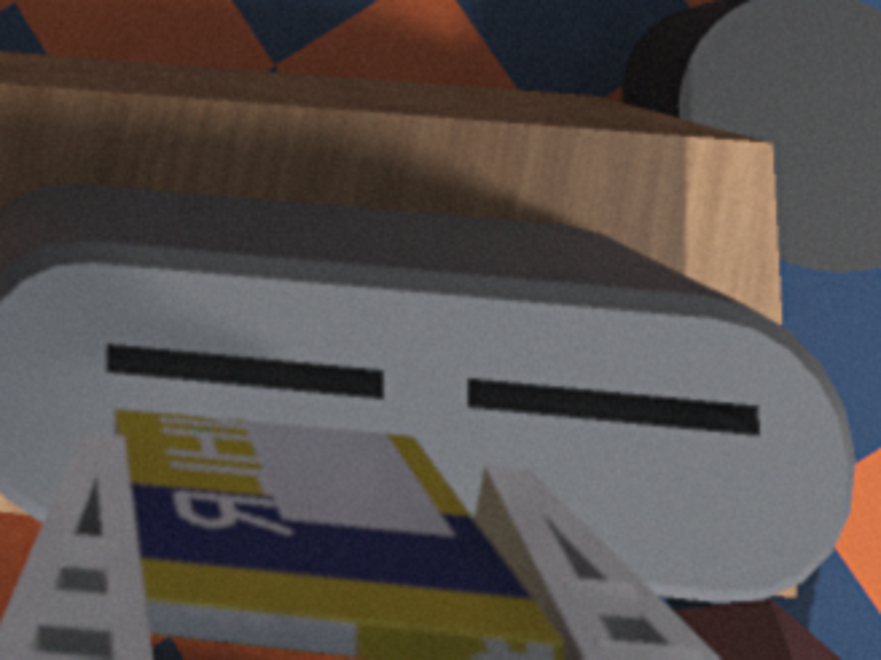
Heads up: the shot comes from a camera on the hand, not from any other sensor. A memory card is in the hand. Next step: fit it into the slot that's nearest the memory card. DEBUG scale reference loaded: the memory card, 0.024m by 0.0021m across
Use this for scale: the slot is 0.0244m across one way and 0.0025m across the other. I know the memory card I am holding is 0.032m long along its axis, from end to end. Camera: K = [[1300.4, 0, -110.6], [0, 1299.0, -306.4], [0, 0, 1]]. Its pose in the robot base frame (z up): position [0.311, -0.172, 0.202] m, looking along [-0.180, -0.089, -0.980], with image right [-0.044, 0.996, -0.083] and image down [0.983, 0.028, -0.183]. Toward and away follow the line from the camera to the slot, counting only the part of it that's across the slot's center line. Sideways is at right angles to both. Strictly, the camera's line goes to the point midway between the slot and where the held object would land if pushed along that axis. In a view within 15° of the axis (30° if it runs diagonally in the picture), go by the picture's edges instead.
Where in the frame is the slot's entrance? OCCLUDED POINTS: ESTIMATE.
(243, 371)

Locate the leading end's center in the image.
(261, 434)

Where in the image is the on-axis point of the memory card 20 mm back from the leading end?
(309, 545)

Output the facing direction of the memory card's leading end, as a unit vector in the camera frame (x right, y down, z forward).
[0.12, 0.18, 0.98]

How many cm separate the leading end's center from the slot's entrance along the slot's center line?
0.91 cm

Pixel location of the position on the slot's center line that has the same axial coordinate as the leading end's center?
(263, 407)

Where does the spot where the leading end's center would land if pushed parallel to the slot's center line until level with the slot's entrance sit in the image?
(241, 396)

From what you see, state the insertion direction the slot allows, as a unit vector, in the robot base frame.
[0.00, 0.00, -1.00]

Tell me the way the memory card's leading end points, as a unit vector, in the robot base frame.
[0.00, 0.04, -1.00]

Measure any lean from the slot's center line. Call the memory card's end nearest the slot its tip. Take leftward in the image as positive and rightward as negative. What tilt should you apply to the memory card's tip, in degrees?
2°

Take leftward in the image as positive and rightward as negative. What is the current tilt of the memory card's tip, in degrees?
-2°

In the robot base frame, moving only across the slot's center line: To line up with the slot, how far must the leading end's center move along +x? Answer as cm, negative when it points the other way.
-0.21

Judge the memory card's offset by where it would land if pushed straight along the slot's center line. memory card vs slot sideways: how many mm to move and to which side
1.2 mm, right

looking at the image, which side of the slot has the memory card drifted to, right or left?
left

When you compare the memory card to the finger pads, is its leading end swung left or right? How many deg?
2 deg right

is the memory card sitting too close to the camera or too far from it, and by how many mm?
too far from the camera, 1.7 mm

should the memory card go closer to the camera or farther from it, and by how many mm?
closer to the camera, 1.7 mm

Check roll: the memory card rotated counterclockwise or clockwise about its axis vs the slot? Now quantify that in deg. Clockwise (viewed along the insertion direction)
1 deg counterclockwise
